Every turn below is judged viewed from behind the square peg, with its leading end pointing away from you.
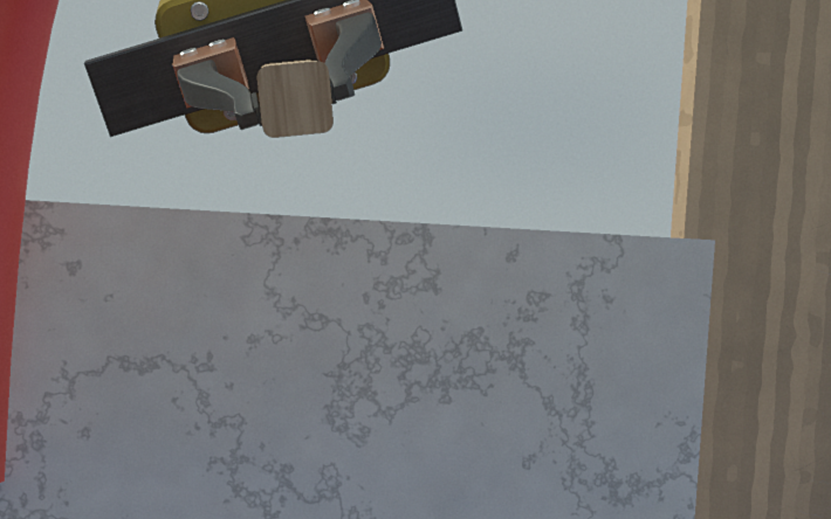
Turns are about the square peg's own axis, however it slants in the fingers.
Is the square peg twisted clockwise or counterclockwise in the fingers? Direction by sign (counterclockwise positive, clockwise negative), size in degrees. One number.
11

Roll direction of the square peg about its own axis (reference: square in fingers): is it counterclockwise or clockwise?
counterclockwise
